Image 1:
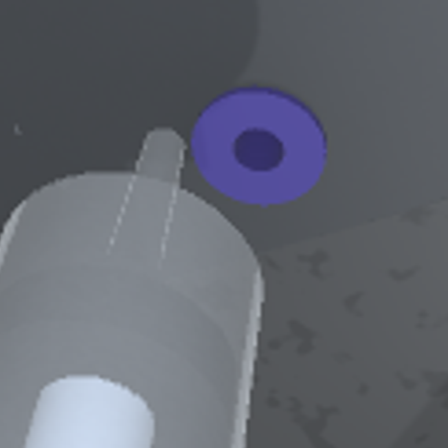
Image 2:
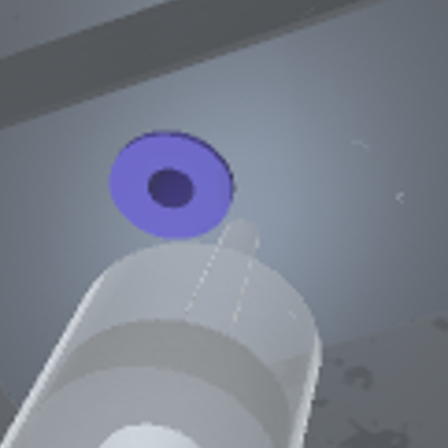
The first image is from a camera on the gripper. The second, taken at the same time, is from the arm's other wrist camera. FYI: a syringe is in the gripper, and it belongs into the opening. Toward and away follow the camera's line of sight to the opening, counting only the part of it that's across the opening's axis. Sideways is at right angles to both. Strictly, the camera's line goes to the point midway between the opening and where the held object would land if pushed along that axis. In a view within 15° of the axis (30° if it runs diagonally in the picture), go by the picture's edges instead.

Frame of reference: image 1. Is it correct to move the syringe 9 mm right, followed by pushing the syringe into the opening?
Yes. It's already straight, so go ahead.

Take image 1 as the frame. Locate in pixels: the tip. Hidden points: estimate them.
(165, 144)

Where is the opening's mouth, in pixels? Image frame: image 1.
(258, 150)

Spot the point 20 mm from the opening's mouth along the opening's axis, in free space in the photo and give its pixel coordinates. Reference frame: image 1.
(230, 276)

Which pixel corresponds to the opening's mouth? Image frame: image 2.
(171, 188)

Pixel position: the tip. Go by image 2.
(242, 234)

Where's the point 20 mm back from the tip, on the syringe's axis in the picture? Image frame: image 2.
(198, 348)

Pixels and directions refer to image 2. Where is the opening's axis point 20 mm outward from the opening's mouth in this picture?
(121, 300)

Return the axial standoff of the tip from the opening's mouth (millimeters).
4 mm

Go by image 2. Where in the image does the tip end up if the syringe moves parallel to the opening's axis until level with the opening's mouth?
(248, 213)

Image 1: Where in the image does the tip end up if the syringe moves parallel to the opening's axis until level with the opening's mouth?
(172, 122)

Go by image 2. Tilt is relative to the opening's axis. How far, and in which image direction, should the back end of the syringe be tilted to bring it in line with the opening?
2° to the right

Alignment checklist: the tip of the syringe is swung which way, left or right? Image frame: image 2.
right
